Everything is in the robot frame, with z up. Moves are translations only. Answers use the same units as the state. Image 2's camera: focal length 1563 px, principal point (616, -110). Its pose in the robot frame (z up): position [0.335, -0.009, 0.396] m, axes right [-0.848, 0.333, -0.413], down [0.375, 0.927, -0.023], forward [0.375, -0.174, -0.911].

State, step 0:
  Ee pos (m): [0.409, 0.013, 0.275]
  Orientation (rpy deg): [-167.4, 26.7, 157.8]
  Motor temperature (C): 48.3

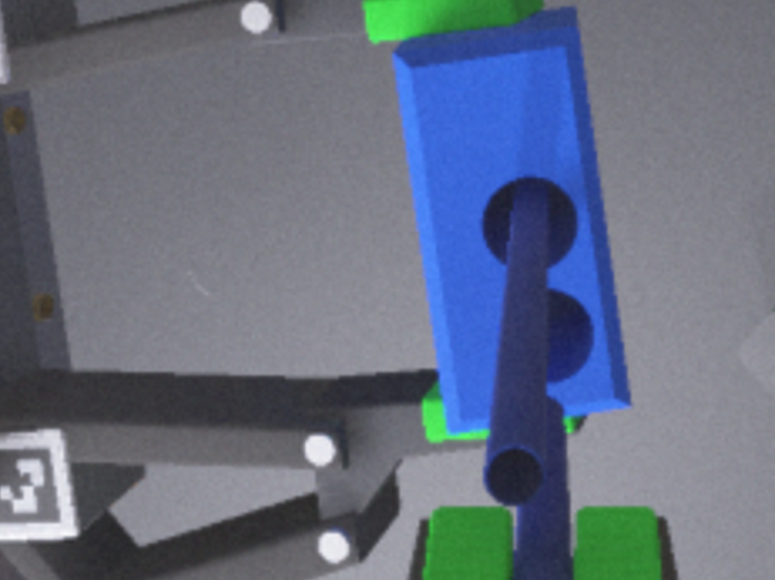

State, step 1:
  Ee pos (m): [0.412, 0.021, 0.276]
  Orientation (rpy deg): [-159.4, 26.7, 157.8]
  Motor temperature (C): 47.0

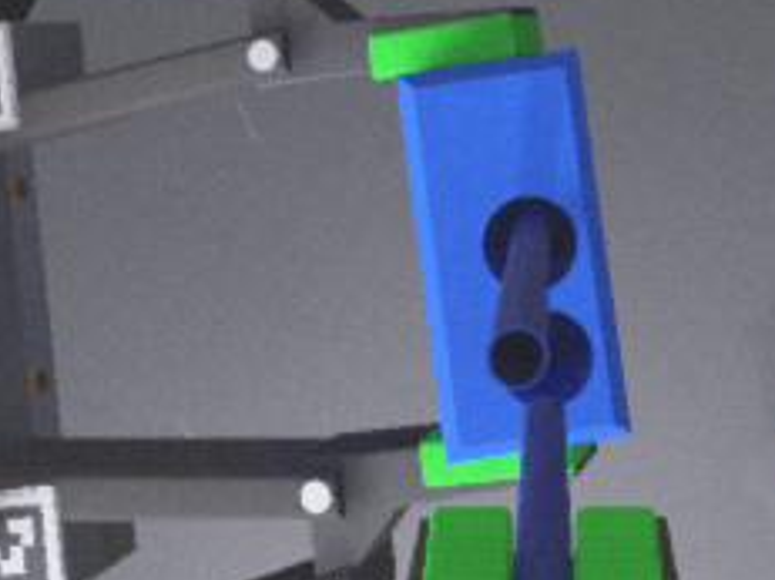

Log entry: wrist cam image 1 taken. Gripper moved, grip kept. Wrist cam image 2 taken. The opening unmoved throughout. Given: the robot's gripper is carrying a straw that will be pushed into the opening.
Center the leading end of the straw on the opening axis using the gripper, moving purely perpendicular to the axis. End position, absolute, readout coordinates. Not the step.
[0.411, 0.018, 0.276]
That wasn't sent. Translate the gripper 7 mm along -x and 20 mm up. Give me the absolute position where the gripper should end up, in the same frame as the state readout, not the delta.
[0.405, 0.021, 0.296]
